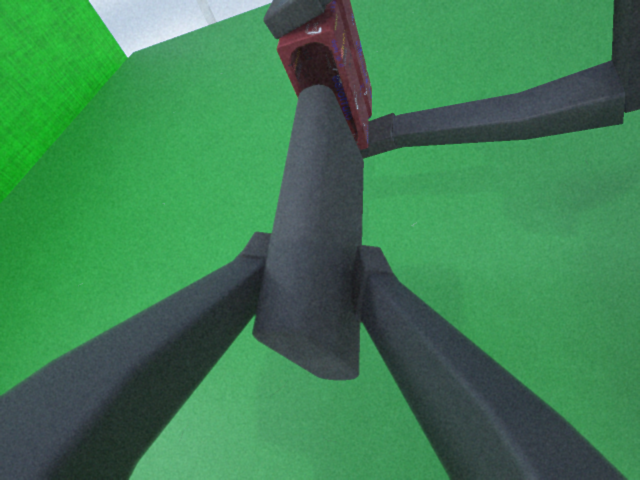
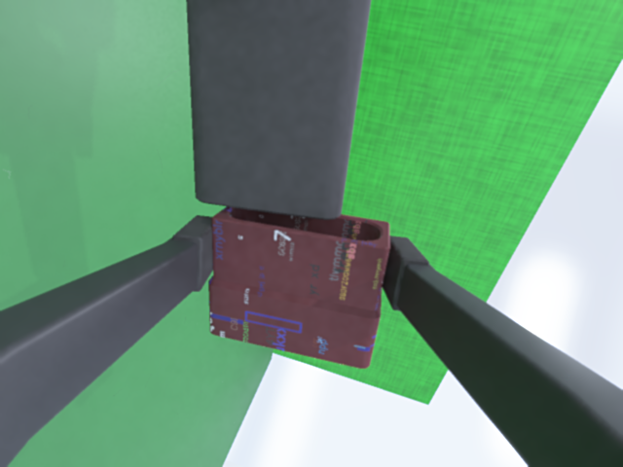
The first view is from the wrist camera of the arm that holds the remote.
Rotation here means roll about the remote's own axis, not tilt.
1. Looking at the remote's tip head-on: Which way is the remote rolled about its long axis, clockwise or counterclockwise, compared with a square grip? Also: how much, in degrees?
Clockwise, 30°

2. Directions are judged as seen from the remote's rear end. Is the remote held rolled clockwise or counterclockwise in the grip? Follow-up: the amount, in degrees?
Counterclockwise, 30°
